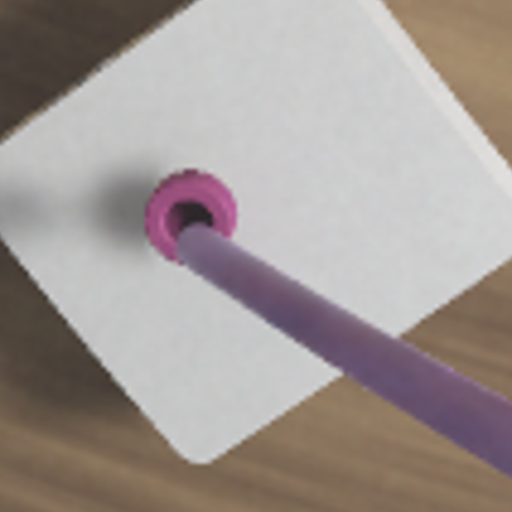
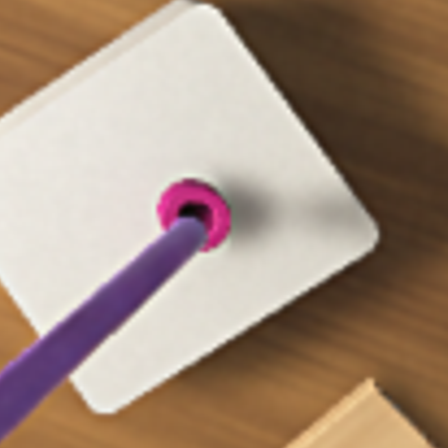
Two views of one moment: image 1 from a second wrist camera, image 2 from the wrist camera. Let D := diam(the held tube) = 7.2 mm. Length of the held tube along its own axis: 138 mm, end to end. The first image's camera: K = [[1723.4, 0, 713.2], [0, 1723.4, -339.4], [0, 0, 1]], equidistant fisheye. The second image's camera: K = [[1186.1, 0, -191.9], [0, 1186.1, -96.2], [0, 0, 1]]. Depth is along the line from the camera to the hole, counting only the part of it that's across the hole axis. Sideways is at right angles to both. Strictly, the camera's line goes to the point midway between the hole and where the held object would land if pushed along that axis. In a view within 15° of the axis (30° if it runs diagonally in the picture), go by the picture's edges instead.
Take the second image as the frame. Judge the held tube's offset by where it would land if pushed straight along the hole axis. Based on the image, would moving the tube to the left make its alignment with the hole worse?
Yes
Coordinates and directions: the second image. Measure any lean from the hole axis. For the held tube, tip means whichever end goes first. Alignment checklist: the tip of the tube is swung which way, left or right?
right
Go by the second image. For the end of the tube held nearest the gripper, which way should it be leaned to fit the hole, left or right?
right
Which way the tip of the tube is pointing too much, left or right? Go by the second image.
It points too much to the right.
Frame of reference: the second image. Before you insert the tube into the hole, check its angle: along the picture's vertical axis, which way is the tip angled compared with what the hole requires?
Up
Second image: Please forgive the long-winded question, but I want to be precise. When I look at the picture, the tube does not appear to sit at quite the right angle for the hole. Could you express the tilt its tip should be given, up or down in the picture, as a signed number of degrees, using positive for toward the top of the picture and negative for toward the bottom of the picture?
-4°
